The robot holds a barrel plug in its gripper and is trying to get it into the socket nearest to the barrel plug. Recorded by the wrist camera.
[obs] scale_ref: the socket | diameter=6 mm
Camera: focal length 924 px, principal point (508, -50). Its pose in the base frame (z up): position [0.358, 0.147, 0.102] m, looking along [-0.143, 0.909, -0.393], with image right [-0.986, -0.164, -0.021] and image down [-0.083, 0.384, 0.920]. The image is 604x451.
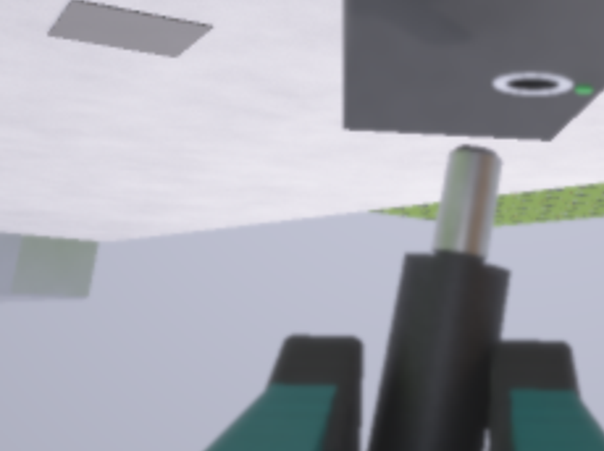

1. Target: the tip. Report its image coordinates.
(477, 149)
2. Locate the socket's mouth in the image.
(532, 84)
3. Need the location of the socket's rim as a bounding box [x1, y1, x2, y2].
[505, 77, 559, 90]
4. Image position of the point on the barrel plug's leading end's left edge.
(458, 146)
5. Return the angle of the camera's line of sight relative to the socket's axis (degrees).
75 deg
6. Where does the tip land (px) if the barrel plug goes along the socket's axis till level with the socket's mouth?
(479, 65)
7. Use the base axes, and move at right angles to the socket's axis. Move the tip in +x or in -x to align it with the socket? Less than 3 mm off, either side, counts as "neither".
-x
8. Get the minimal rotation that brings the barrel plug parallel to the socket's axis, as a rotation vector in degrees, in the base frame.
[0, -8, 0]
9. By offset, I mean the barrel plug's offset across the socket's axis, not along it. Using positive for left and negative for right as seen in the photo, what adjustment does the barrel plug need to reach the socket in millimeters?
-5.7 mm
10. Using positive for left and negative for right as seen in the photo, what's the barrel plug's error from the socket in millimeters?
+5.7 mm
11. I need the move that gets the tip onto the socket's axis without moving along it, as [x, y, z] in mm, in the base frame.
[-6.8, 6.0, 0.0]
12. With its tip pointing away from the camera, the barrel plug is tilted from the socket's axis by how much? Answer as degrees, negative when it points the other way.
1
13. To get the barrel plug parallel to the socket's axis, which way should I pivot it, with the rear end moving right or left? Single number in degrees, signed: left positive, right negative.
-8
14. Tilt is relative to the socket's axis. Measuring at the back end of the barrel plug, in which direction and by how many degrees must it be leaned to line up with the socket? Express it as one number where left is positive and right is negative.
-8°
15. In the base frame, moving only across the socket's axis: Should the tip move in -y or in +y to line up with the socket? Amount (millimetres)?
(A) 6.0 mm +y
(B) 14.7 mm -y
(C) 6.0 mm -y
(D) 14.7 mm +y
A
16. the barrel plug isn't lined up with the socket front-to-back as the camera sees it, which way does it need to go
back, away from the camera
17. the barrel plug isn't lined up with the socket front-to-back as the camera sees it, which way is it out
forward, toward the camera
